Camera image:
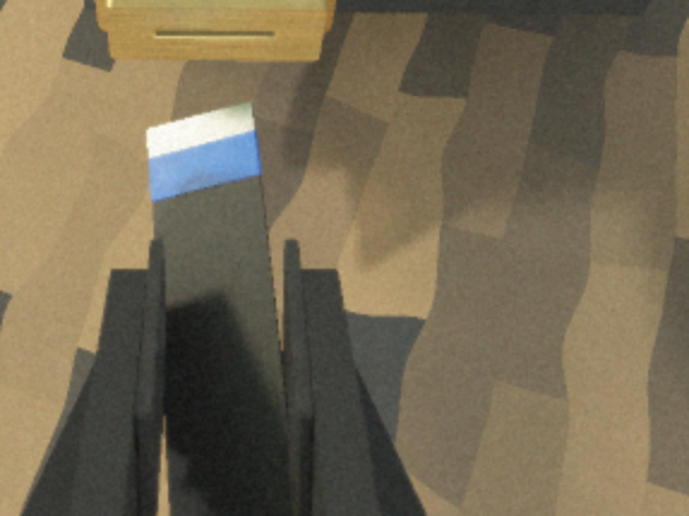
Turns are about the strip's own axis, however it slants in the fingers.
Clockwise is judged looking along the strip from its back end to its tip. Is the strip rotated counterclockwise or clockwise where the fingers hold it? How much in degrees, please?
counterclockwise, 23 deg
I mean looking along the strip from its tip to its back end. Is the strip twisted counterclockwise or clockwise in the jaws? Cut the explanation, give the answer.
clockwise
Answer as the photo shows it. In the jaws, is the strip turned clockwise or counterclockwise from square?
counterclockwise
